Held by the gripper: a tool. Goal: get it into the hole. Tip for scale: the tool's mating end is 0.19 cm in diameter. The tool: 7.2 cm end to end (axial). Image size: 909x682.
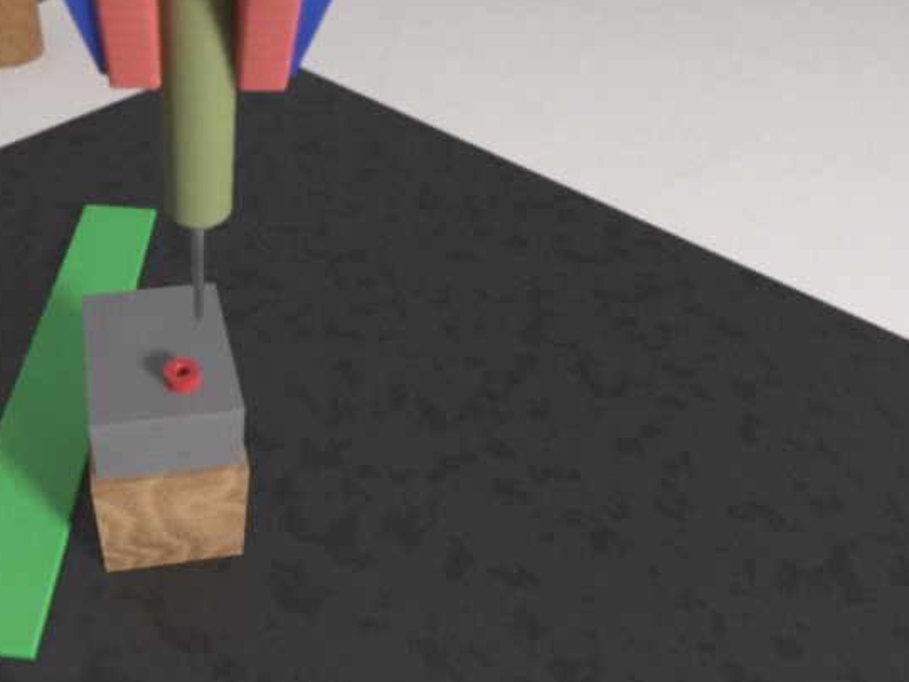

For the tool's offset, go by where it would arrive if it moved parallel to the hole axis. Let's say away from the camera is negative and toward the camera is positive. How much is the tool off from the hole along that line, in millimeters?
+6.4 mm

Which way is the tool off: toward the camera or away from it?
Toward the camera, 6.4 mm.

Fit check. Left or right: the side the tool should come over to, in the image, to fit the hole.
Left

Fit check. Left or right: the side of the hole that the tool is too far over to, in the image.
Right
